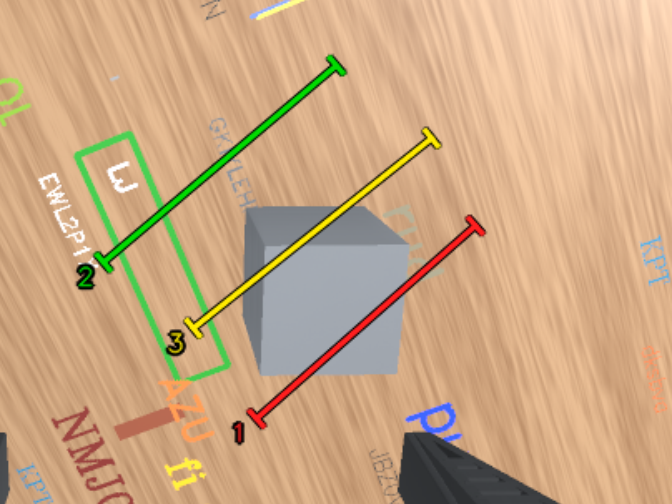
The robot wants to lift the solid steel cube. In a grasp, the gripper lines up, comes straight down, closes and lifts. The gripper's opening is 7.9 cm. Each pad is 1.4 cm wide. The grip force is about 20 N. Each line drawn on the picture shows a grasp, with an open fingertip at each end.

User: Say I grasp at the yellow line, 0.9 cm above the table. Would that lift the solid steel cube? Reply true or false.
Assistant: true
